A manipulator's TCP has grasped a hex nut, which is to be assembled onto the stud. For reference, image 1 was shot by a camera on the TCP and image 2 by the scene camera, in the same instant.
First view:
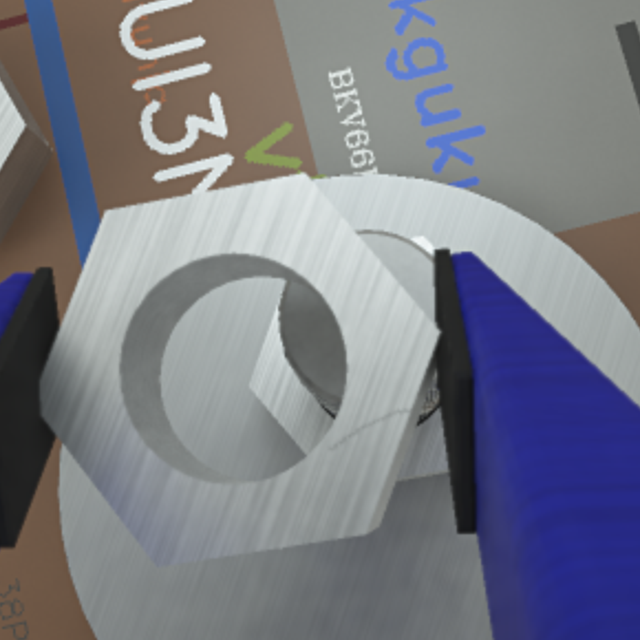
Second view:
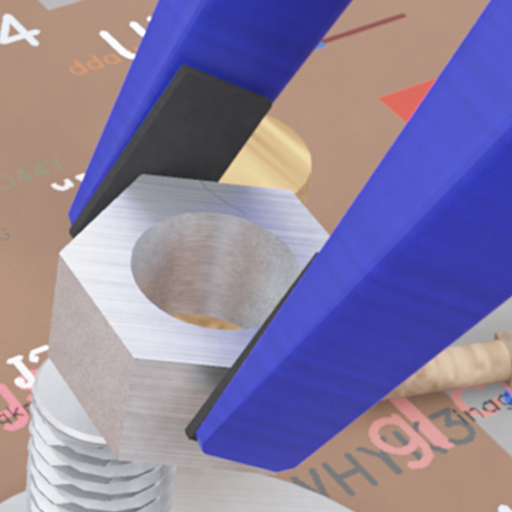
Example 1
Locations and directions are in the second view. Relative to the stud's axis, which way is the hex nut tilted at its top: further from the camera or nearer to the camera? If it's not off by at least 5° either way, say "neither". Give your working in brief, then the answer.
If it were straight, the hex nut would be seen about 47° from end-on
It's seen about 46° from end-on
Its top leans 47 - 46 = 1° nearer to the camera, so its lower end points further from the camera
So: neither
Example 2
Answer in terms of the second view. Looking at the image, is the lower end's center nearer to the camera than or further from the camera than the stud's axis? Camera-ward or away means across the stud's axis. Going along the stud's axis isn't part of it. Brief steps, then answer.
Lower end at (197, 371), stud at (108, 386)
Gap along the axis ≈ 12.4 mm
Pushed straight on, it lands at (190, 431)
Its miss has a component of 36.1 px nearer to the camera
Scale that way ≈ 4.63 px/mm
Offset = 36.1 / 4.63 = 7.8 mm
So: nearer
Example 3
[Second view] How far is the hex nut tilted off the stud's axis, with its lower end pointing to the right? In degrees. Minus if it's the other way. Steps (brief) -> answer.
Lower end at (197, 371)
20 mm back along its center line: (216, 271)
If it were straight, that would be at (209, 268)
The difference has a component of 6.7 px to the right
At about 7.1 px/mm, that's 6.7 / 7.1 = 0.9 mm
Its top leans asin(0.9 / 20) = 3° that way, so its lower end points to the left
So: -3
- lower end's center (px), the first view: (260, 378)
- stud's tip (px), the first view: (367, 317)
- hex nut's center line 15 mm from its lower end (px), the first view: (240, 370)
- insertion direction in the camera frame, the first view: [0.12, 0.18, 0.98]
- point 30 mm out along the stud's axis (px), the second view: (120, 237)
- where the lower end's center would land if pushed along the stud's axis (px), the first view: (270, 387)
